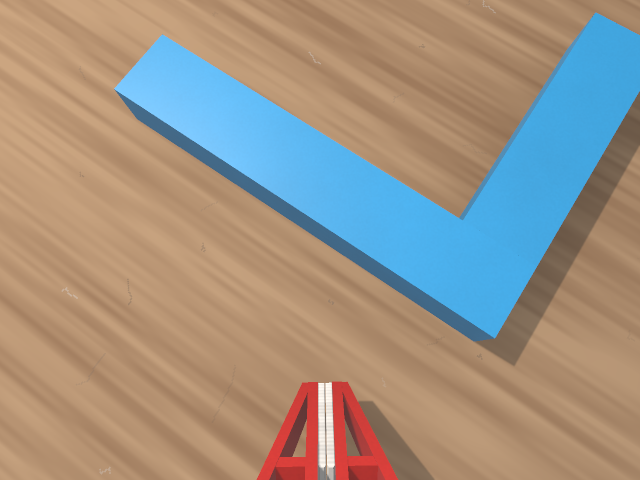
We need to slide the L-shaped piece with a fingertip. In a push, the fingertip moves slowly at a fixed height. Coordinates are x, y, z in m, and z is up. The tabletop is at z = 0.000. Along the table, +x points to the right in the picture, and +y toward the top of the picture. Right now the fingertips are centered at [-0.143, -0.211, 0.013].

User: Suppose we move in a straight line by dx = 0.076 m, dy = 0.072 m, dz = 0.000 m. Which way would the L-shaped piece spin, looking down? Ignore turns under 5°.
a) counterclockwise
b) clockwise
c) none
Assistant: a

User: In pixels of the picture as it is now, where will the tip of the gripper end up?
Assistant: [561, 157]

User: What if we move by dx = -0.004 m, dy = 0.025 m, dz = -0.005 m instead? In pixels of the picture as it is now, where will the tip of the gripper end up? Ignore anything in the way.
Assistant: [313, 307]
